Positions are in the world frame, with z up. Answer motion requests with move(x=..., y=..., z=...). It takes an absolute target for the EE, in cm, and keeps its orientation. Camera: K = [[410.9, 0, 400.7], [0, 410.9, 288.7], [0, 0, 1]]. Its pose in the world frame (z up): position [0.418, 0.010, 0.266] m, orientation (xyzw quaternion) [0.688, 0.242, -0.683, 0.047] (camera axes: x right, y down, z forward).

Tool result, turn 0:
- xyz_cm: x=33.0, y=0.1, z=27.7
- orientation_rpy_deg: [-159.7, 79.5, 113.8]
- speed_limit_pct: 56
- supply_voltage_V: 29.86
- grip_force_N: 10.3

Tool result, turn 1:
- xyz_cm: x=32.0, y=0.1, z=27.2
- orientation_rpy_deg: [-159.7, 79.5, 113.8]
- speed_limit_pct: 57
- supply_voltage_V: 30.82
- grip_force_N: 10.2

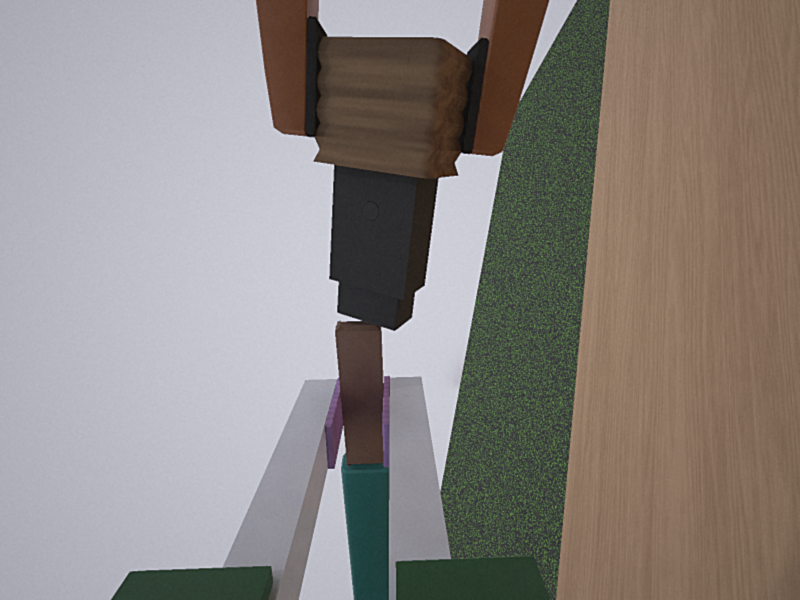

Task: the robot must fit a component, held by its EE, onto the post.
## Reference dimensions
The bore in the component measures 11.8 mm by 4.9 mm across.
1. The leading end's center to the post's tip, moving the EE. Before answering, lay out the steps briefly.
Now at x=32.0, y=0.1, z=27.2
Move by x=0.2, y=-0.2, z=0.4
x: 32.0 + 0.2 = 32.2
y: 0.1 - 0.2 = -0.1
z: 27.2 + 0.4 = 27.6
=> move(x=32.2, y=-0.1, z=27.6)
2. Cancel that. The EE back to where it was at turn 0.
move(x=33.0, y=0.1, z=27.7)
